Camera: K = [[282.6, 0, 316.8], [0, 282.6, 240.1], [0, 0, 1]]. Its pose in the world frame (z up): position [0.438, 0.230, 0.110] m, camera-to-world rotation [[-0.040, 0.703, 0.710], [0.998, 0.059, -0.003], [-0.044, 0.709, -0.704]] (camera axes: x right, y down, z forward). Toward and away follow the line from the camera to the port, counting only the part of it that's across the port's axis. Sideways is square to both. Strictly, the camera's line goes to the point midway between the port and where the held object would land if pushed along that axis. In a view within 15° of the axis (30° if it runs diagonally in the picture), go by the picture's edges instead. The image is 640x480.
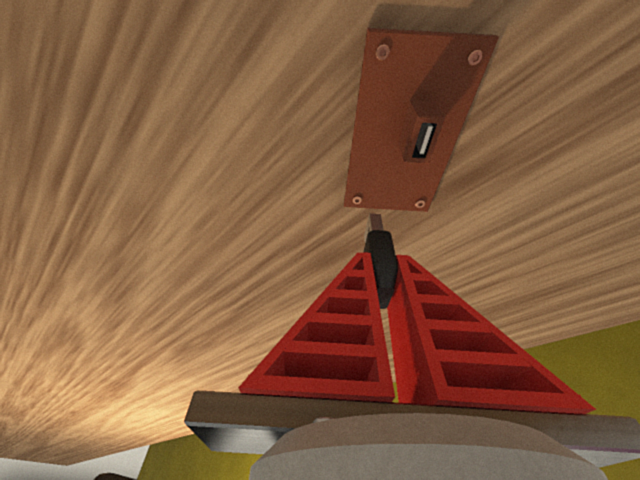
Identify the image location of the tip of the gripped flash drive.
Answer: (372, 225)
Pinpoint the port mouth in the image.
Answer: (423, 141)
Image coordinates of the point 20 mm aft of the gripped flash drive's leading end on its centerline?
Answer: (377, 265)
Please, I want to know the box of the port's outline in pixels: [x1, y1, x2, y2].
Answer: [411, 122, 437, 158]
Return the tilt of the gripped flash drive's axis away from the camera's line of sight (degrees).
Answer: 43
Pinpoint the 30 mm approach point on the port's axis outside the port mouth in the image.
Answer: (449, 194)
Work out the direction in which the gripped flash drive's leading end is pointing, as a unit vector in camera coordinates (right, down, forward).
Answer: [0.04, -0.71, 0.70]
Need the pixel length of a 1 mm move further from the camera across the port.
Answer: 2.7
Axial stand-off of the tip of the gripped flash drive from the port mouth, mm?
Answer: 10.4 mm
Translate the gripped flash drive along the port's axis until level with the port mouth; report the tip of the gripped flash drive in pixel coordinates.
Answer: (369, 208)
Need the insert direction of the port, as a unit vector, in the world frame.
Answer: [0.00, 0.00, -1.00]
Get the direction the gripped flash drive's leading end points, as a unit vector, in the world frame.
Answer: [0.00, 0.00, -1.00]
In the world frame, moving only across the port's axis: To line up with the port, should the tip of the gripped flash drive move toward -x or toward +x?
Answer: -x
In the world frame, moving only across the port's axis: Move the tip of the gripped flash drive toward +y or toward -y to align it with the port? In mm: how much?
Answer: 13.1 mm +y
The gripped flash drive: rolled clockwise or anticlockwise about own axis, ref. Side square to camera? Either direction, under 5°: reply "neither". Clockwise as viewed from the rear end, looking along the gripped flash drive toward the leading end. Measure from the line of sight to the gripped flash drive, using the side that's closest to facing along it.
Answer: Clockwise
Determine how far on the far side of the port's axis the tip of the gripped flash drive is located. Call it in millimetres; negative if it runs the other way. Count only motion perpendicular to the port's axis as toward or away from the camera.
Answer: 21.3
